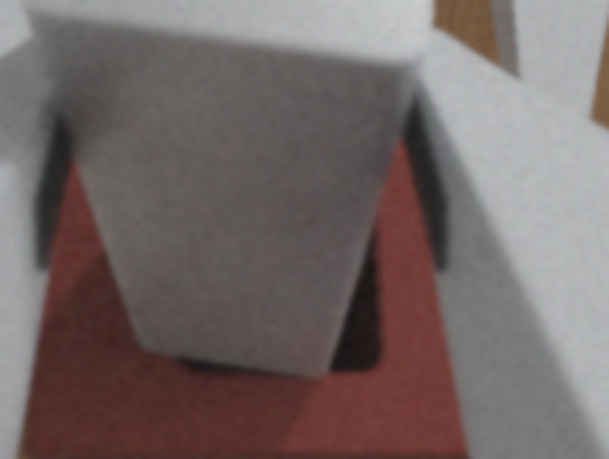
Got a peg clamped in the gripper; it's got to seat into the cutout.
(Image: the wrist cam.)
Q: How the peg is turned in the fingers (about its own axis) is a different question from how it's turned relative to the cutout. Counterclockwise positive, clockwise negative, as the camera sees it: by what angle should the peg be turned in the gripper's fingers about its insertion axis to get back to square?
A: 8°

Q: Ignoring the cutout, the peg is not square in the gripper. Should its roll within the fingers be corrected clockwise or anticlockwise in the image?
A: Anticlockwise

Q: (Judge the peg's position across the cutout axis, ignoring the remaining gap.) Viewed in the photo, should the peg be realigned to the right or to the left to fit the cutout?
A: Right

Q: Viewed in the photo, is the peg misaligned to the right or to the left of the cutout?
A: Left

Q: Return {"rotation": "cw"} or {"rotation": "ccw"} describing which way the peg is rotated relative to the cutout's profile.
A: {"rotation": "cw"}

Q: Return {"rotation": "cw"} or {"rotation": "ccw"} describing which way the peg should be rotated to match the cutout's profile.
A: {"rotation": "ccw"}

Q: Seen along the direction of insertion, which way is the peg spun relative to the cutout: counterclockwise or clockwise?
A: It's spun clockwise.
